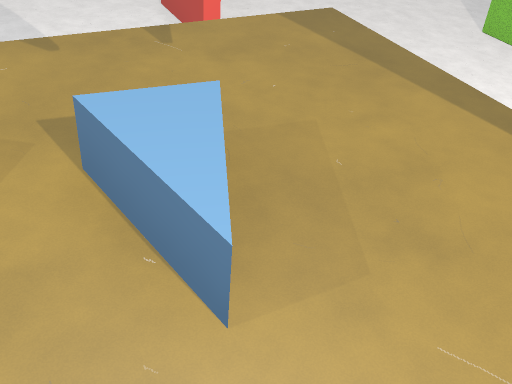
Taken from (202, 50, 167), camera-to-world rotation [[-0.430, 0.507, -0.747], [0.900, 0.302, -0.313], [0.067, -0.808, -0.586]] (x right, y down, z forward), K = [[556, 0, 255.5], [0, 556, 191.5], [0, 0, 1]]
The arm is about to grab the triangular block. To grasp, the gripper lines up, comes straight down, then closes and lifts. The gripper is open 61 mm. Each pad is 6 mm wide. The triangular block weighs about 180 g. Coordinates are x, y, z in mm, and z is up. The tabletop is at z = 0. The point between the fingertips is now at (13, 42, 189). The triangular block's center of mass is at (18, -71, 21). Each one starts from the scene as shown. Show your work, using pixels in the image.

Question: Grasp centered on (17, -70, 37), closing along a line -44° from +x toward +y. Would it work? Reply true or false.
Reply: Open fingertips: (105, 146) and (237, 129)
Their height above the table: 37 mm
Way in: clear.
The fingers overlap it by 5 mm from their tips.
Width at the pads: 50 mm
Once gripped, the pads press on it about 15° from head-on.
Weight: about 180 g
Center of mass: (171, 166), 1 mm horizontally from the middle of where it's gripped
The pads can hold that.
Answer: true

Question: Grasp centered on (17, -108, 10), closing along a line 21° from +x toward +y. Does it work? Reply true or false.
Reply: Open fingertips: (92, 198) and (127, 132)
Their height above the table: 10 mm
Way in: clear.
The fingers overlap it by 32 mm from their tips.
They meet a corner or a slope.
That's too steep for friction to hold.
Answer: false

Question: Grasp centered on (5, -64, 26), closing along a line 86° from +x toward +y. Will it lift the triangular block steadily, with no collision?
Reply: Open fingertips: (148, 131) and (254, 171)
Their height above the table: 26 mm
Way in: a finger hits the triangular block at (146, 98).
Answer: No.

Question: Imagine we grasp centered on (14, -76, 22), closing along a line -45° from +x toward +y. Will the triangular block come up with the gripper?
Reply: Open fingertips: (102, 165) and (228, 149)
Their height above the table: 22 mm
Way in: clear.
The fingers overlap it by 20 mm from their tips.
Width at the pads: 54 mm
Once gripped, the pads press on it about 15° from head-on.
Weight: about 180 g
Center of mass: (171, 166), 6 mm horizontally from the middle of where it's gripped
The pads can hold that.
Answer: Yes

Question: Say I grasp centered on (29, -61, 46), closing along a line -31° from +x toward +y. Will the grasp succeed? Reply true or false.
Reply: Open fingertips: (106, 155) and (237, 121)
Their height above the table: 46 mm
Way in: clear.
Between the pads: nothing. They close 3 mm short of it.
Answer: false

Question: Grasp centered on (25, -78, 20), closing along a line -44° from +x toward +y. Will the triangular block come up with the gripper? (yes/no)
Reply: Open fingertips: (83, 181) and (214, 162)
Their height above the table: 20 mm
Way in: a finger hits the triangular block at (220, 125).
Answer: no

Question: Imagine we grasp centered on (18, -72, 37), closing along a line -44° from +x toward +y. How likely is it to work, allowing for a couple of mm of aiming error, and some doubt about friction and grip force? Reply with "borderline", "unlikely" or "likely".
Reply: Open fingertips: (100, 144) and (232, 127)
Their height above the table: 37 mm
Way in: clear.
The fingers overlap it by 5 mm from their tips.
Width at the pads: 51 mm
Once gripped, the pads press on it about 15° from head-on.
Weight: about 180 g
Center of mass: (171, 166), 2 mm horizontally from the middle of where it's gripped
The pads can hold that.
Answer: likely
